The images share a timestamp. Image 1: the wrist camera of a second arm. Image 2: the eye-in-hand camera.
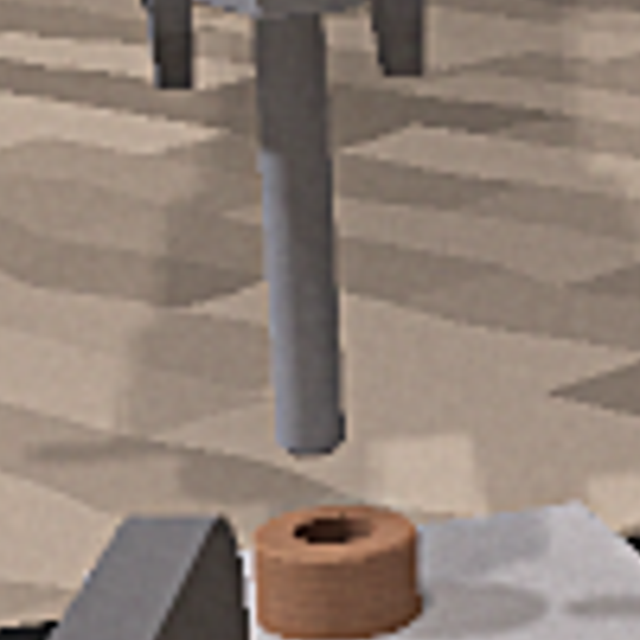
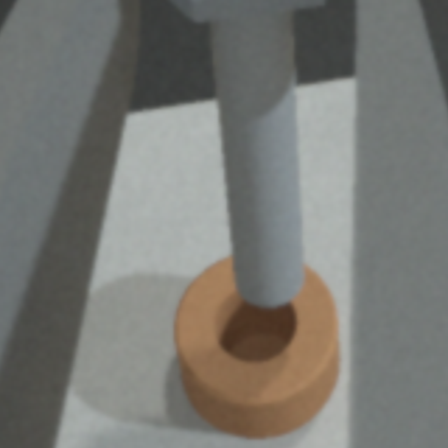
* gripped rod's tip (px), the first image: [311, 447]
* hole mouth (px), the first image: [334, 530]
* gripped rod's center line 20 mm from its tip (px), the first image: [299, 229]
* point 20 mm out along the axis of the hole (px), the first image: [322, 307]
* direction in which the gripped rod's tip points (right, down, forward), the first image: [-0.01, 0.91, 0.42]
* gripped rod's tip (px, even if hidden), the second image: [269, 281]
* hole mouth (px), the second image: [255, 323]
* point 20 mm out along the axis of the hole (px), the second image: [241, 209]
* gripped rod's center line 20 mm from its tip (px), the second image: [258, 130]
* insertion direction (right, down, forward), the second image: [0.01, 0.64, 0.77]
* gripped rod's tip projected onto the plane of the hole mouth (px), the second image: [274, 322]
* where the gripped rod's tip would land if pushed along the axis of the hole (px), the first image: [316, 531]

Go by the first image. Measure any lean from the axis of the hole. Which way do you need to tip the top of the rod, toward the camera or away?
away

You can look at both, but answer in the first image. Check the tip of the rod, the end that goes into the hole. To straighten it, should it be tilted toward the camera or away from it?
Toward the camera

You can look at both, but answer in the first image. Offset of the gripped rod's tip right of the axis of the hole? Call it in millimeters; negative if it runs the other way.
-1.6

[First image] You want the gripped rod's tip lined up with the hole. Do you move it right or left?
right
